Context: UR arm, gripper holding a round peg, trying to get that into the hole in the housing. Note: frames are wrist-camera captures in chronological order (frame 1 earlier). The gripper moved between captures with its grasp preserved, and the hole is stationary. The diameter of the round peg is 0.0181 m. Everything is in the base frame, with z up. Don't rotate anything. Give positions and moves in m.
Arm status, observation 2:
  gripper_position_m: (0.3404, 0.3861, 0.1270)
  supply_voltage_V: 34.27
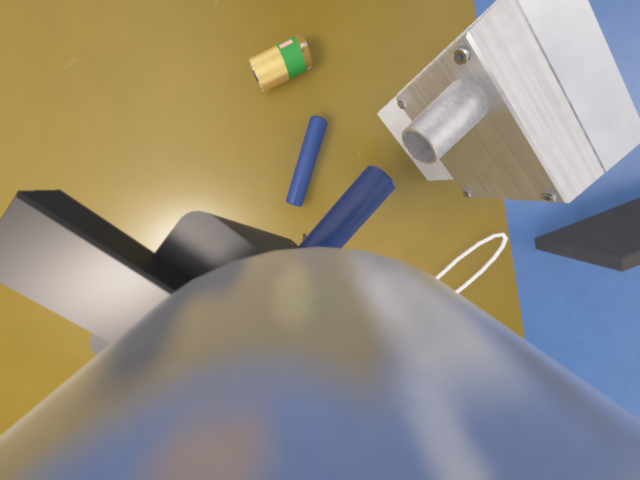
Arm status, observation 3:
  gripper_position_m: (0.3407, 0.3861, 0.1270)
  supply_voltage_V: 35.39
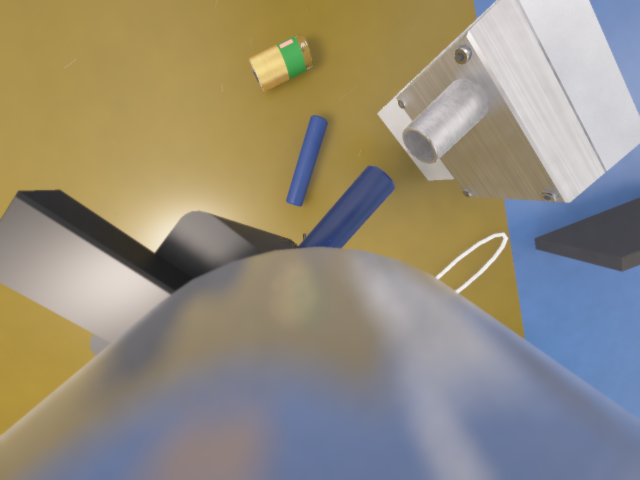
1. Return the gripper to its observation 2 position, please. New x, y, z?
(0.3404, 0.3861, 0.1270)
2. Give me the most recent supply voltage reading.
35.39 V
